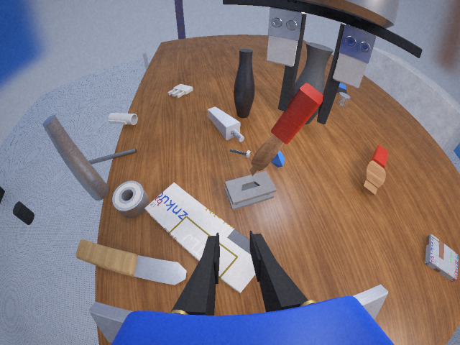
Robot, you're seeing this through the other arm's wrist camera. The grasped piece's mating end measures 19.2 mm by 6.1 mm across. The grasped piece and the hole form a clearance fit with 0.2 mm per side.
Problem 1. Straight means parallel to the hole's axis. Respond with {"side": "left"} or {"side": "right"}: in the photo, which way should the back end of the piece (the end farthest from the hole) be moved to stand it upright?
{"side": "left"}
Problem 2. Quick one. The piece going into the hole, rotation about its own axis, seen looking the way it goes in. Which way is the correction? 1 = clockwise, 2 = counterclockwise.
1
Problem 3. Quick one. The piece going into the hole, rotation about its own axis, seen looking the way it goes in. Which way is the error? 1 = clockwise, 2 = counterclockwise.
2
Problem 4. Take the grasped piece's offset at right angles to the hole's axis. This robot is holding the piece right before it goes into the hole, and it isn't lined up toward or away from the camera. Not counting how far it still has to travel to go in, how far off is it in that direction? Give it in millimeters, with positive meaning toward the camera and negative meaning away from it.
-19.1 mm
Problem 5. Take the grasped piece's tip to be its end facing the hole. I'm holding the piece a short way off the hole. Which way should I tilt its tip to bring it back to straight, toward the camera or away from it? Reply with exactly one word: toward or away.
toward
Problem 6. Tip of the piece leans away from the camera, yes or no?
Yes
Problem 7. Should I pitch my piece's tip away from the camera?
No.
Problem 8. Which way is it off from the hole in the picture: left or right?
Right
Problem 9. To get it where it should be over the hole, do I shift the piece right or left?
left
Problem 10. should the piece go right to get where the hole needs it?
no
